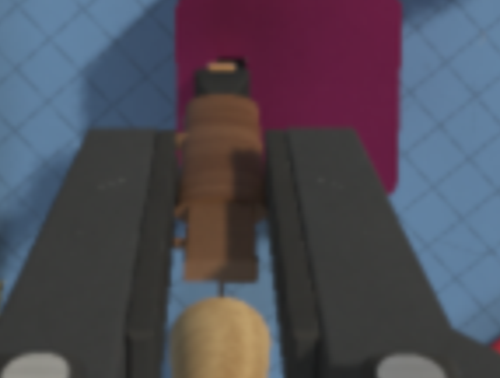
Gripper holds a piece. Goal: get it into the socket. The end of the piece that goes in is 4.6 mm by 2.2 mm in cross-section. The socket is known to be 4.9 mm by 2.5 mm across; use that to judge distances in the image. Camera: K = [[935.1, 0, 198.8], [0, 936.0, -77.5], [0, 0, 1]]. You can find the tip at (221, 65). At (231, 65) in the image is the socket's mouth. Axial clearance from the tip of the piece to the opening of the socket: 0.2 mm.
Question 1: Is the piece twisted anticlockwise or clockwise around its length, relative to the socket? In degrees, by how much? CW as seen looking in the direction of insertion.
Hard to tell from this view: probably between 7° clockwise and 25° anticlockwise. I'd look again from closer, or from another side.
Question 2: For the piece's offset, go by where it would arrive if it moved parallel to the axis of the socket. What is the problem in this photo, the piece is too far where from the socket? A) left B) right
A
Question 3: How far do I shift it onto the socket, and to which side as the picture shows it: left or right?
1.6 mm to the right
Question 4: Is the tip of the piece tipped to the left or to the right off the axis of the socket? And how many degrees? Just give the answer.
0°
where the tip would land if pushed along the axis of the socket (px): (221, 65)
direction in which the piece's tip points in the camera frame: [0.03, -0.17, 0.99]
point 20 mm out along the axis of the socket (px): (232, 108)
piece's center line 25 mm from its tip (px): (221, 120)
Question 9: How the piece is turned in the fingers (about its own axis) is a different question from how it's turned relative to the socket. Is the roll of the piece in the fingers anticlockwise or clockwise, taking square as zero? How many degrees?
Can't tell exactly from this view: probably between 23° clockwise and 9° anticlockwise. I'd look again from closer, or from another side.
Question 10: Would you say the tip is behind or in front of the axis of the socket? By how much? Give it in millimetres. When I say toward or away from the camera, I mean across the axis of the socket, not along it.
0.0 mm
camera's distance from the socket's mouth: 16.1 cm
